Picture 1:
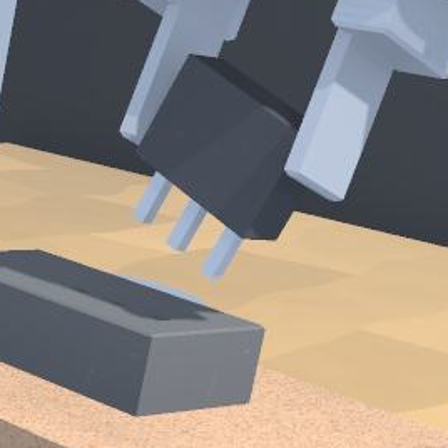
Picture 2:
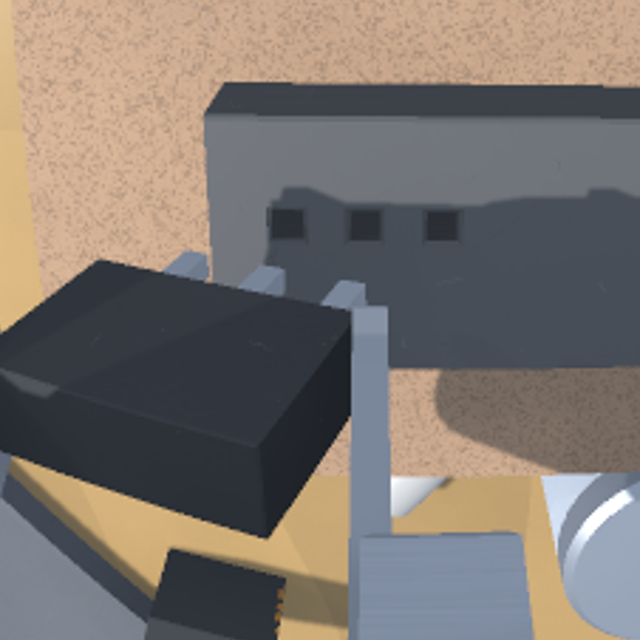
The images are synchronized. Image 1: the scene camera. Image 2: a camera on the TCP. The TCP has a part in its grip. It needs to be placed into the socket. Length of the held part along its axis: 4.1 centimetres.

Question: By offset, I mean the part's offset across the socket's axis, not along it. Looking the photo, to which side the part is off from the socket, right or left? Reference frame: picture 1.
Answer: Right
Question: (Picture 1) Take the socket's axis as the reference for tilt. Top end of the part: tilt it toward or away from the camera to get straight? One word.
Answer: away
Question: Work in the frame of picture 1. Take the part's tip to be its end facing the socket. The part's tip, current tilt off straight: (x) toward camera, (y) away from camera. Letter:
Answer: y
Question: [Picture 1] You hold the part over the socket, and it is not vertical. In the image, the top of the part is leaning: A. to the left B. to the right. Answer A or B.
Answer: B
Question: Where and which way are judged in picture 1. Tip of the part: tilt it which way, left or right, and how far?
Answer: 17° to the right
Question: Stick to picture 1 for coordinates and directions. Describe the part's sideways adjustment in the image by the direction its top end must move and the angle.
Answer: Left, 17°
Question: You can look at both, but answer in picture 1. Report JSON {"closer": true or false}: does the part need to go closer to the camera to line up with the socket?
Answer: {"closer": false}
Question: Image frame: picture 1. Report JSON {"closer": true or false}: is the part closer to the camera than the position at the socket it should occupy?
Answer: {"closer": true}
